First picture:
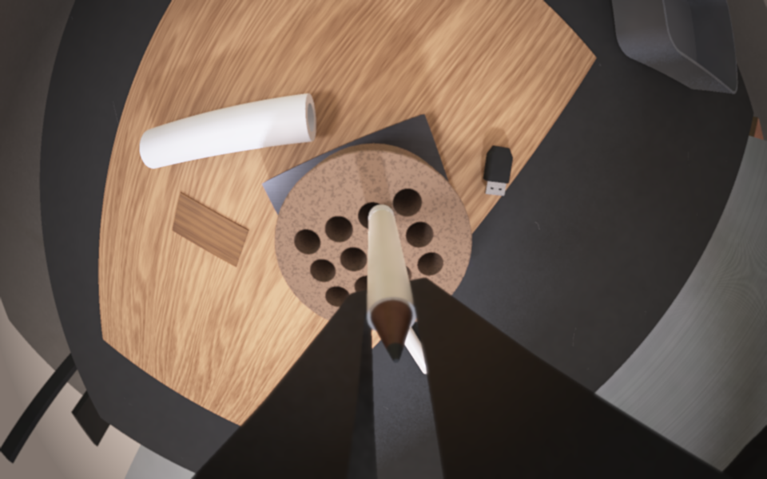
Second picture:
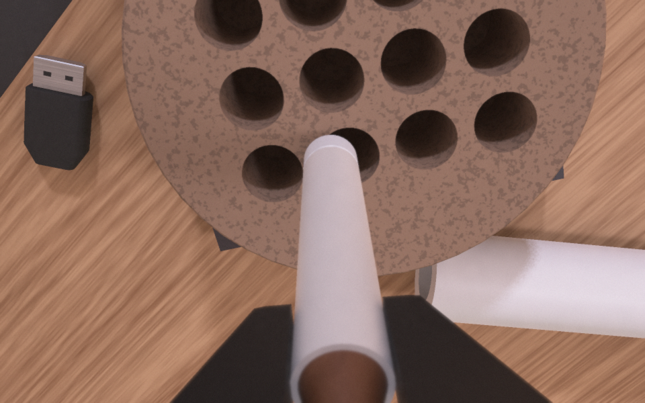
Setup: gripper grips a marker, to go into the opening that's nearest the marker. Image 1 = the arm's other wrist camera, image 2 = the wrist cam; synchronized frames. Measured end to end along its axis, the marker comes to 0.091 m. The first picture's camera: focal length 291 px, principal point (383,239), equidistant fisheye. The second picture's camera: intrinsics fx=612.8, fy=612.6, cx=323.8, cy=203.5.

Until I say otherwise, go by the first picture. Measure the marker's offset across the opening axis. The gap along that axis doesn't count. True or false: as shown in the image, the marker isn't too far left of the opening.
True

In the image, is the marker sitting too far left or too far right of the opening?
Right
